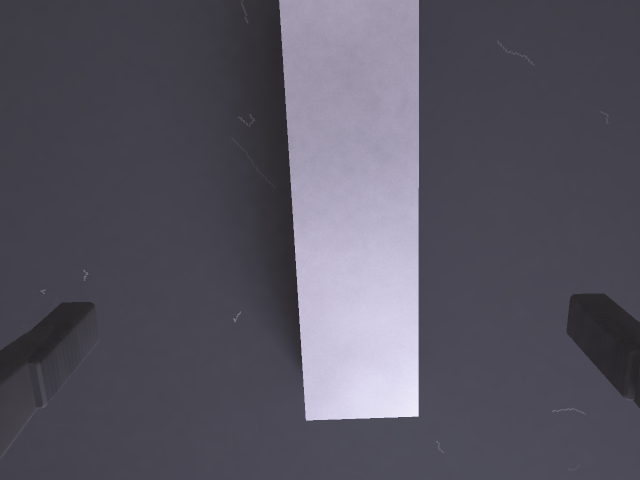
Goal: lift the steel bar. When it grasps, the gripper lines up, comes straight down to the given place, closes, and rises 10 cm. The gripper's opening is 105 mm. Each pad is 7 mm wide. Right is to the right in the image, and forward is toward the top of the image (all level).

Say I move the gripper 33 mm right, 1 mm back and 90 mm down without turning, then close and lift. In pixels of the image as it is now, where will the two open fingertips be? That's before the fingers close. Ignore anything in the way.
(278, 221) and (561, 216)

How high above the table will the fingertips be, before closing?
17 mm

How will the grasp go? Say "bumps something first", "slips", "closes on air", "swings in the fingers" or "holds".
holds
